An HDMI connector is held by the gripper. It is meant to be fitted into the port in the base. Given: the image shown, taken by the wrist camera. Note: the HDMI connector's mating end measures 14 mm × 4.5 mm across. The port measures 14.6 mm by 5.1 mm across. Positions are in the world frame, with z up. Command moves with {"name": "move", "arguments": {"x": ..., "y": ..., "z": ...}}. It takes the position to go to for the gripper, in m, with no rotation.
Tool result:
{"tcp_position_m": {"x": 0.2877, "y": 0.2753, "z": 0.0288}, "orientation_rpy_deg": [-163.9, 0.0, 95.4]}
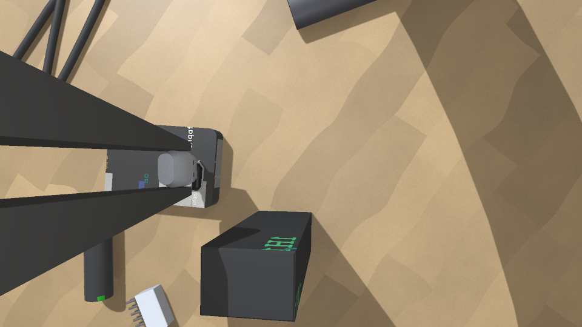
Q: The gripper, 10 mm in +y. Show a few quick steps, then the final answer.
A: Now at {"x": 0.2877, "y": 0.2753, "z": 0.0288}
Move by {"x": 0.0000, "y": 0.0100, "z": 0.0000}
x: 0.2877 + 0.0000 = 0.2877
y: 0.2753 + 0.0100 = 0.2853
z: 0.0288 + 0.0000 = 0.0288
Answer: {"name": "move", "arguments": {"x": 0.2877, "y": 0.2853, "z": 0.0288}}
